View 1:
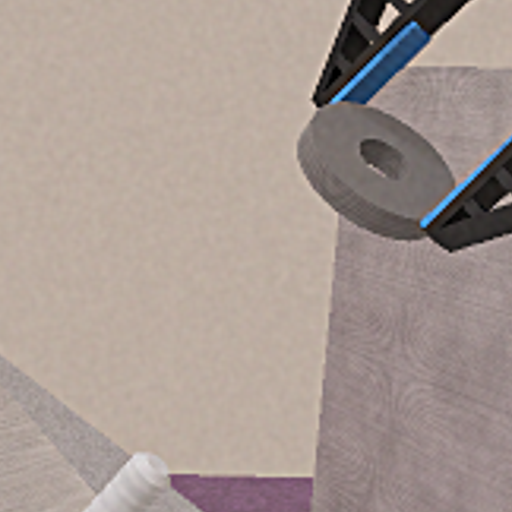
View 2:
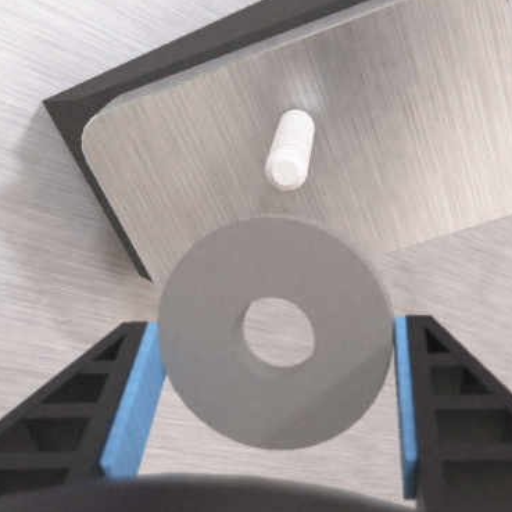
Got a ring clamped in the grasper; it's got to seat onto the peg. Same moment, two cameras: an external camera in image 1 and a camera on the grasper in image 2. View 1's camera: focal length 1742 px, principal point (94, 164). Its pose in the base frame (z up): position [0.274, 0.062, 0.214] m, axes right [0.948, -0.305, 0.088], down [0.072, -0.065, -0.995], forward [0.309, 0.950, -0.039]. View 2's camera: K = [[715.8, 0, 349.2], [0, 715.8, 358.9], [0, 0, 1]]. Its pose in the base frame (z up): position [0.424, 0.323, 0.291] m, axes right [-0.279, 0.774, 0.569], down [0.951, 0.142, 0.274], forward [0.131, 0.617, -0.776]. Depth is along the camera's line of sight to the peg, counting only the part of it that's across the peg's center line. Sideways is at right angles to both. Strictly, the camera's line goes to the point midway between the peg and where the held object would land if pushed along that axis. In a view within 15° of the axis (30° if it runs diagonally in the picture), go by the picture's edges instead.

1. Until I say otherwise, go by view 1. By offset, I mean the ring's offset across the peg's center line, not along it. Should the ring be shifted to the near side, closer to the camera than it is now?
Yes
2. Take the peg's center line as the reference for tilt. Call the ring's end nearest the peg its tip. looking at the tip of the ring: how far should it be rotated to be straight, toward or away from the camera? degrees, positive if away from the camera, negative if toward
-18°
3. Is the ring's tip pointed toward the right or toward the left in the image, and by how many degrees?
Toward the right, 5°
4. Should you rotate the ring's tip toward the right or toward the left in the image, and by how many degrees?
Toward the left, 5°
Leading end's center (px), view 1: (369, 181)
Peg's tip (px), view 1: (157, 464)
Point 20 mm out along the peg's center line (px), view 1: (215, 400)
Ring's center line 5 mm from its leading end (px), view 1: (381, 163)
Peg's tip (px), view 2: (285, 173)
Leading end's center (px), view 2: (281, 328)
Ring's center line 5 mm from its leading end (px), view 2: (274, 336)
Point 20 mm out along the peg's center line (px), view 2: (278, 203)
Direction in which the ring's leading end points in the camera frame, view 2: [0.11, -0.26, 0.96]
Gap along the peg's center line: 77.6 mm
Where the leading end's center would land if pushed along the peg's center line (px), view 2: (309, 160)
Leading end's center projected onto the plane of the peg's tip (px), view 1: (136, 442)
